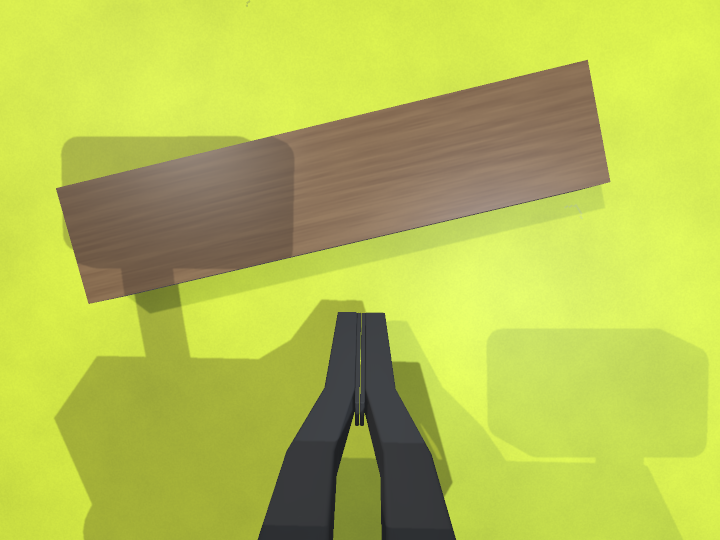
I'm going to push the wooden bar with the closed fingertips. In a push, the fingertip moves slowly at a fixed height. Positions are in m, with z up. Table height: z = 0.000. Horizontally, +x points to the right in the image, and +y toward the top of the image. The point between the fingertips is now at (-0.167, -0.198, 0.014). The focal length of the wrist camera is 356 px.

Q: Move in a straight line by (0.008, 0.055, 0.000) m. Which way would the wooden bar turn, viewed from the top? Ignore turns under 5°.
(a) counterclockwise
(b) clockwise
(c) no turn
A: a

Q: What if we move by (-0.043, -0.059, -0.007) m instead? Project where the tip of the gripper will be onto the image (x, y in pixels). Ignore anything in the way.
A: (251, 472)
